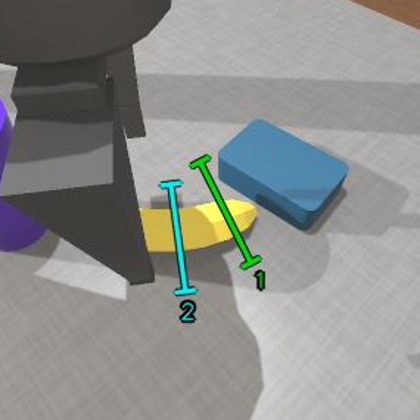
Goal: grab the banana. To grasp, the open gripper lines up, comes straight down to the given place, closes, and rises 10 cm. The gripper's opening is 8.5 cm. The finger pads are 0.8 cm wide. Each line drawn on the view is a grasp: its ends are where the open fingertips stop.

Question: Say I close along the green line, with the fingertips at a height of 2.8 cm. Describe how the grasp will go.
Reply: The fingers miss it, and close on air.
